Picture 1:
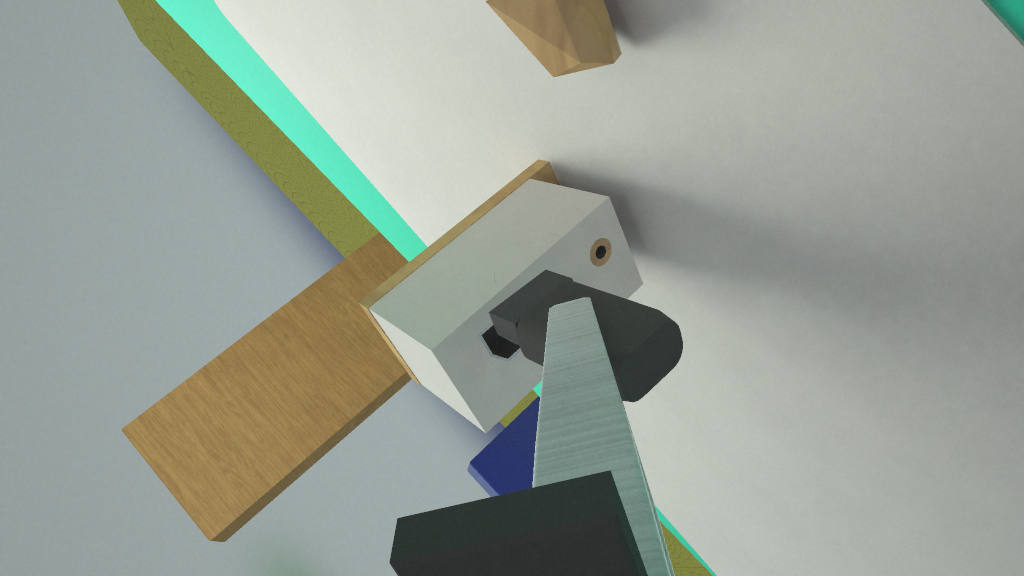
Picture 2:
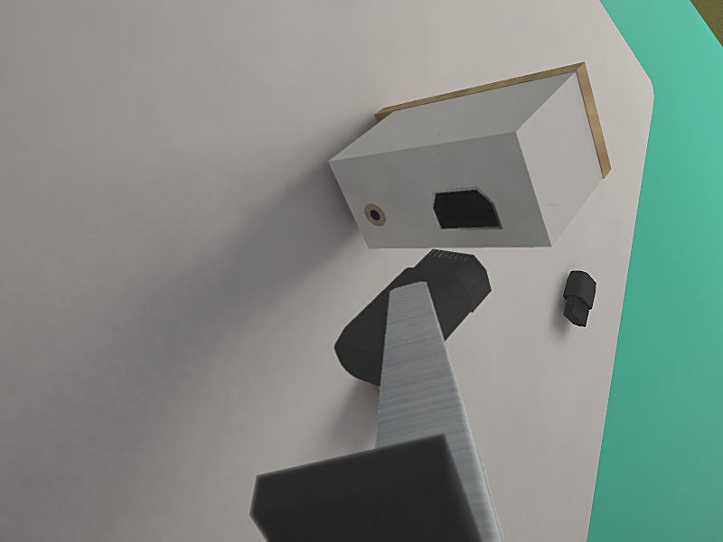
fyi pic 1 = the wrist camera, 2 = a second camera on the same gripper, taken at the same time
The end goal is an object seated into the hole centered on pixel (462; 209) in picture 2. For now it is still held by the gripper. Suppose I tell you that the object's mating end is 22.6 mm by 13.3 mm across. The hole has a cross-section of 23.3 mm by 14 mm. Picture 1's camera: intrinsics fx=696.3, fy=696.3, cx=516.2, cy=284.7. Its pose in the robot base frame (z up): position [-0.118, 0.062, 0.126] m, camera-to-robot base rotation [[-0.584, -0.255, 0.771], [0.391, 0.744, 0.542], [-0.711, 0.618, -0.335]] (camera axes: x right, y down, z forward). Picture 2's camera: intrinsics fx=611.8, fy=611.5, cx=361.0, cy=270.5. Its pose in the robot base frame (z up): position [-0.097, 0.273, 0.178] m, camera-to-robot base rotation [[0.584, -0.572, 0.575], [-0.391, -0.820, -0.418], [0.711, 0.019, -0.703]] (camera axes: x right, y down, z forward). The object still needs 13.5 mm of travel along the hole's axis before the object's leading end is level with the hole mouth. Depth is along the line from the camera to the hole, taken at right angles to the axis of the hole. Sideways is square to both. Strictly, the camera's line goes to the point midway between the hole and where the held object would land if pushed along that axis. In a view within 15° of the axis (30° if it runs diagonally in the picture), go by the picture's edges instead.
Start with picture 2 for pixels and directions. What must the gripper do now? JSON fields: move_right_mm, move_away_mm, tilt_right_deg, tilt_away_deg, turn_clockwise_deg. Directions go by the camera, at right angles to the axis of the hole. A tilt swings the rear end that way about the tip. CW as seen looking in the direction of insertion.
{"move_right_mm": -11.6, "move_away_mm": -7.8, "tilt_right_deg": 2, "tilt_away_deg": -2, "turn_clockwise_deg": -7}
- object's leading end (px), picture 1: (524, 308)
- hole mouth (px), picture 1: (517, 327)
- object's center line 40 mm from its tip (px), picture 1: (625, 350)
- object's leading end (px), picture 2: (457, 268)
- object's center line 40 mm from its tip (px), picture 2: (383, 346)
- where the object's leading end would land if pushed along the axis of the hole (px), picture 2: (477, 245)
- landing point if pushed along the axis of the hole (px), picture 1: (498, 296)
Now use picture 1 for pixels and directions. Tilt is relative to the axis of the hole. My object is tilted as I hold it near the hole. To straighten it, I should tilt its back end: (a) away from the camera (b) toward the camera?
b
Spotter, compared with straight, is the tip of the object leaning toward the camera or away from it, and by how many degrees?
Toward the camera, 1.7°
